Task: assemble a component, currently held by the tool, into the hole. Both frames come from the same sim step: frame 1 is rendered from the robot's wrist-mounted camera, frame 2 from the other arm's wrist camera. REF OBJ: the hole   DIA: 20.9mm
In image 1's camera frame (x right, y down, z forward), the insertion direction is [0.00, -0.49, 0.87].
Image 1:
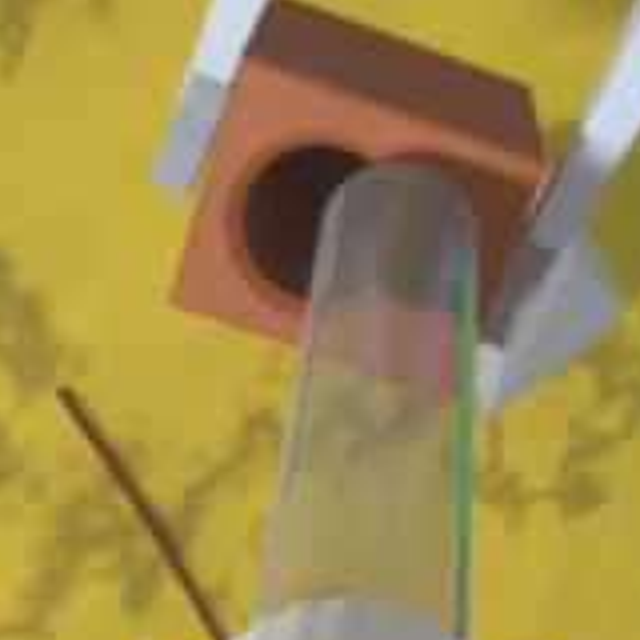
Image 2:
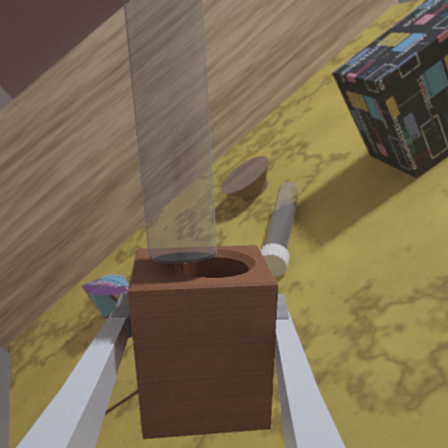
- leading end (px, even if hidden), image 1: [400, 233]
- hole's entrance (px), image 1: [320, 229]
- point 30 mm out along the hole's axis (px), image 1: [305, 299]
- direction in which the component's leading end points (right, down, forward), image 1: [0.03, -0.62, 0.78]
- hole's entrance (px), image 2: [215, 262]
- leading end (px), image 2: [183, 257]
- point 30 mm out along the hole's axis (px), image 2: [213, 160]
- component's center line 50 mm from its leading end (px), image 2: [168, 68]
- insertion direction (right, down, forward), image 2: [-0.01, 0.90, 0.43]
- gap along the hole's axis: 3 mm
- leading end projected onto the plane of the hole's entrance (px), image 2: [183, 268]
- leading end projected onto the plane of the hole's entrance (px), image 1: [401, 225]
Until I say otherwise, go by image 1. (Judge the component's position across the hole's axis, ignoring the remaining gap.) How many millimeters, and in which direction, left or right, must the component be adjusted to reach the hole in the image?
10 mm, left
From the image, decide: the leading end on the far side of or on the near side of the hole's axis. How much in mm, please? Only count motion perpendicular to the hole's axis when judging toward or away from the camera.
near side, 2 mm
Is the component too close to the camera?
Yes.
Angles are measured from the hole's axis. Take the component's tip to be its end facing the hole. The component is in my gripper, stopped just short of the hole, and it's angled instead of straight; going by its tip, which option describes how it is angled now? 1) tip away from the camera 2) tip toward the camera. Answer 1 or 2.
2
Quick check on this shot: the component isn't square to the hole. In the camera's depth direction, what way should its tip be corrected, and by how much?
Away from the camera, 9.6°
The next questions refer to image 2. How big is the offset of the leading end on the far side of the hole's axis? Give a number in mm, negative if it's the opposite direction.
-4
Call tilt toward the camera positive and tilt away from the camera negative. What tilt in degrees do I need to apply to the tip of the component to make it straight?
-9.4°
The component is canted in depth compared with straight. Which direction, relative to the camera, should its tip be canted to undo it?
Away from the camera
